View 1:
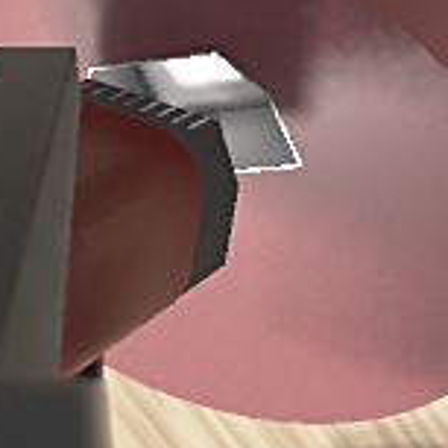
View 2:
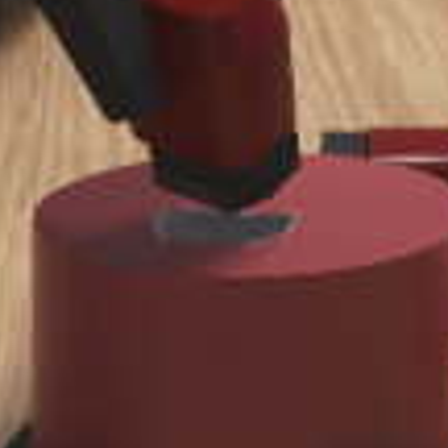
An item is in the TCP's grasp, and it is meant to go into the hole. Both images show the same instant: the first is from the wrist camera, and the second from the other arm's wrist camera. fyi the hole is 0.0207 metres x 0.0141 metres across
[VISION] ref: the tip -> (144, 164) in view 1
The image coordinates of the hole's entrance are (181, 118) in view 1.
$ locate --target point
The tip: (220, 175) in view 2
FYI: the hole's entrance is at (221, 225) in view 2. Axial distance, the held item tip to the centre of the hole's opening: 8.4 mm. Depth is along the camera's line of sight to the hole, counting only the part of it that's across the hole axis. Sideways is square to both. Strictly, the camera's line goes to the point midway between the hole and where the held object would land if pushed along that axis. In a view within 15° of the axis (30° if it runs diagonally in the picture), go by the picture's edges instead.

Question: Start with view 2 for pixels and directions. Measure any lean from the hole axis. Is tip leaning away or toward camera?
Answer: away
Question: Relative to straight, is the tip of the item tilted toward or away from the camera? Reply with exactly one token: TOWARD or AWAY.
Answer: AWAY
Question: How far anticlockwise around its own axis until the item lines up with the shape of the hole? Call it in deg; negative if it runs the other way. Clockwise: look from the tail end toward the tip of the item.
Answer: +23
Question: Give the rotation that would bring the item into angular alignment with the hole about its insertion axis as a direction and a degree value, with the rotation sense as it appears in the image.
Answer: anticlockwise 23 deg
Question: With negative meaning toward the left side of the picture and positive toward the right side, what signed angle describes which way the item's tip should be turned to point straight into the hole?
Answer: -6°
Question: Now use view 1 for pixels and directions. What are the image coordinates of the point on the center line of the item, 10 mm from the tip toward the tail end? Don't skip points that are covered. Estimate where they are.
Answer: (87, 195)
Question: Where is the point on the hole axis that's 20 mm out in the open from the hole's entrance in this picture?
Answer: (101, 259)
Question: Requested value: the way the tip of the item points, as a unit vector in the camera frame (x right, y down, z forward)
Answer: [0.48, -0.27, 0.84]
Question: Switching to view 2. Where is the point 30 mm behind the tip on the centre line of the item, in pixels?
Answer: (200, 14)
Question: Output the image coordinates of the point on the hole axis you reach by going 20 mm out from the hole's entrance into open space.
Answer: (223, 99)
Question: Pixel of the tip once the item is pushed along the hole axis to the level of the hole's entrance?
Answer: (219, 228)
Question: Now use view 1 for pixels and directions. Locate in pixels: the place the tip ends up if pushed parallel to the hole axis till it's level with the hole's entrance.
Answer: (176, 109)
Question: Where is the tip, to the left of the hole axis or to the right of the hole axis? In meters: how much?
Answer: Left, 0.0009 m
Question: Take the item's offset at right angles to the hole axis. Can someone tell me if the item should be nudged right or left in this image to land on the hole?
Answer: It should be nudged right.
